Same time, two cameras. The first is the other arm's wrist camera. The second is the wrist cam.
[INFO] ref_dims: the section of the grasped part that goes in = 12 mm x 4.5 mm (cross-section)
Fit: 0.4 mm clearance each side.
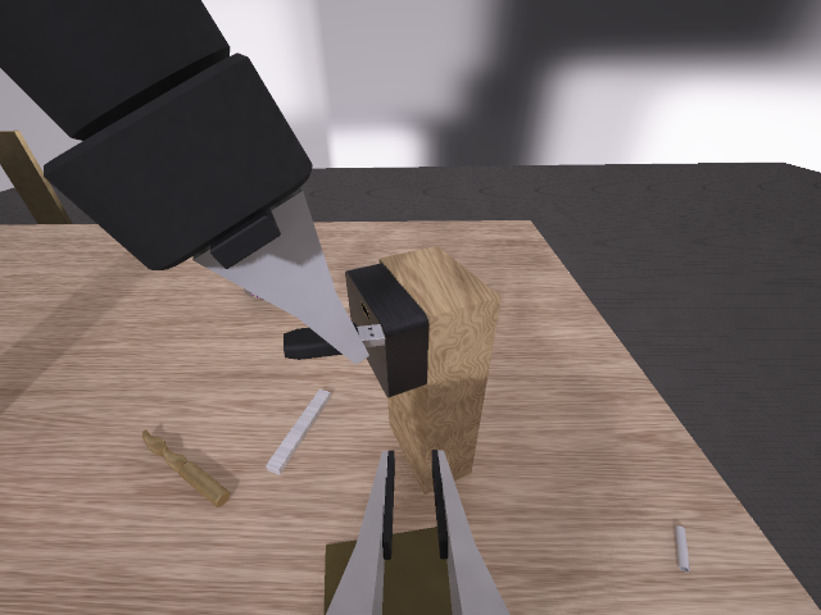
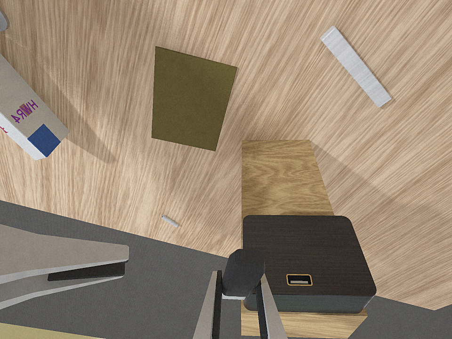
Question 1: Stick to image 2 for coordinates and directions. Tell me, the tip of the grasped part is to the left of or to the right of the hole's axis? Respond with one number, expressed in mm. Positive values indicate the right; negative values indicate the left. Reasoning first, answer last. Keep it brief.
Tip at (233, 294), hole at (299, 279)
Gap along the axis ≈ 3.1 mm
Pushed straight in, it lands at (233, 297)
Its miss has a component of 62.9 px to the left
Scale that way ≈ 1.85 px/mm
Offset = 62.9 / 1.85 = 34.0 mm
Answer: -34.0

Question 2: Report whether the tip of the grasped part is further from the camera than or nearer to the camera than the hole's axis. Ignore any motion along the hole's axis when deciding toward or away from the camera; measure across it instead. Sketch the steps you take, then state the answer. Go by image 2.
Image 2: tip at (233, 294), hole at (299, 279)
Image 1: tip at (382, 334), hole at (365, 310)
Let g be the gap along the axis, d the offset away from image 2's camera, and s the offset to the right in image 2
s ≈ -34.0 mm
In image 2 it looks -21.1 mm out along the axis: 0.46 g + 0.87 d + 0.2 s = -21.1
In image 1 it looks -5.2 mm out along the axis: 0.97 g + 0.17 d + 0.15 s = -5.2
Solving: g = 3.1 mm, d = -18.1 mm
Answer: Nearer

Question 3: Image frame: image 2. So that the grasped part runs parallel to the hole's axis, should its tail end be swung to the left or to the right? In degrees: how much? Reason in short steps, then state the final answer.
Tip at (233, 294)
30 mm back along its center line: (242, 273)
If it were straight, that would be at (231, 267)
The difference has a component of 12.0 px to the right
At about 2.2 px/mm, that's 12.0 / 2.2 = 5.5 mm
Its tail end leans asin(5.5 / 30) = 11° that way, so its tip points to the left
Answer: Left, 11°
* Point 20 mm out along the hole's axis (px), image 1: (332, 319)
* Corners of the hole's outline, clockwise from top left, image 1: (361, 301), (368, 312), (369, 320), (362, 308)
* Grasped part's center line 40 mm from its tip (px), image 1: (297, 344)
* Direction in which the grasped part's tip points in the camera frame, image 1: [0.97, -0.10, 0.23]
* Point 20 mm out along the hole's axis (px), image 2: (304, 262)
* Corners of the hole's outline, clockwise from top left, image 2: (287, 275), (309, 275), (311, 284), (288, 284)
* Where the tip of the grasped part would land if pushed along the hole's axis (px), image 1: (388, 332)
